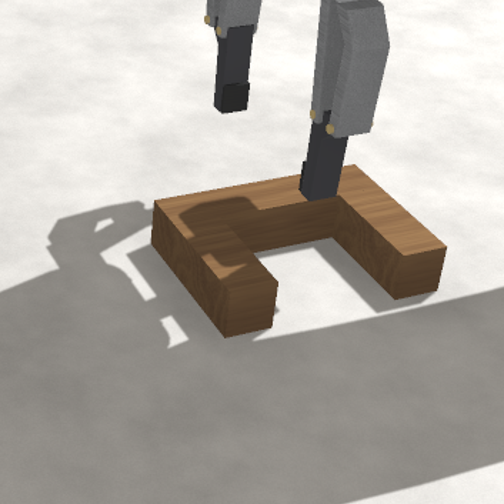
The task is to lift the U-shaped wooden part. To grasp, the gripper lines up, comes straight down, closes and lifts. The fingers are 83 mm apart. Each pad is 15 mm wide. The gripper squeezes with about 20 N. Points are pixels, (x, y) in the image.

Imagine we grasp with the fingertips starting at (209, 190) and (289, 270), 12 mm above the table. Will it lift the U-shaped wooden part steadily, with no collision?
Yes.
